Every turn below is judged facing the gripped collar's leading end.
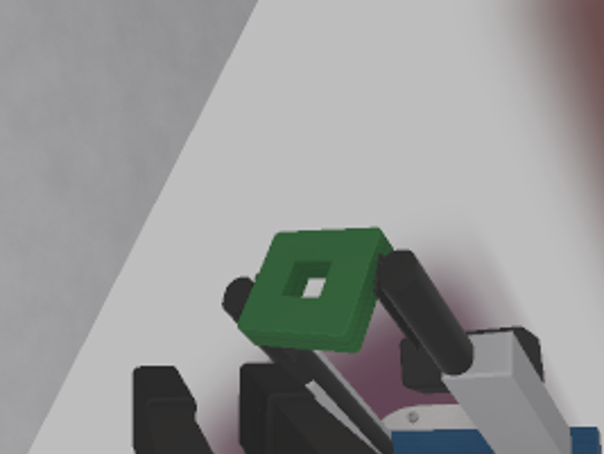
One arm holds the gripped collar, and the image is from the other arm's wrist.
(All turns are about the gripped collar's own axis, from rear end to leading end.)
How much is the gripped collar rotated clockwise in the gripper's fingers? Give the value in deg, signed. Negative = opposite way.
11
